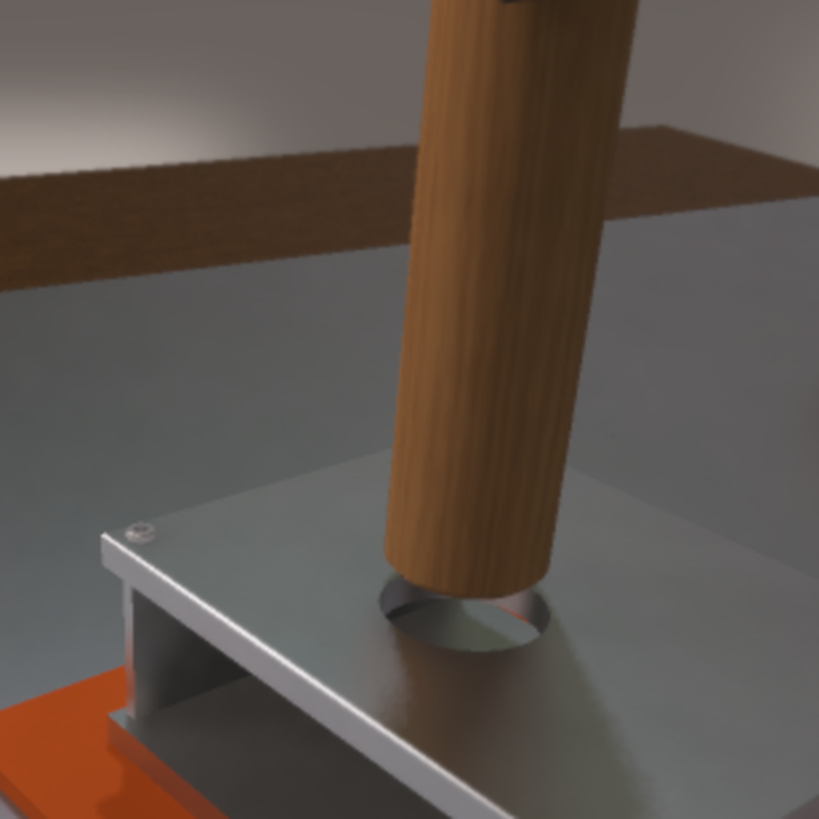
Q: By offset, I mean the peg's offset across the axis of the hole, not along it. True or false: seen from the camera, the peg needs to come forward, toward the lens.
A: True
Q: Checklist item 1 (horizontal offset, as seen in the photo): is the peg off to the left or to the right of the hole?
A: Left
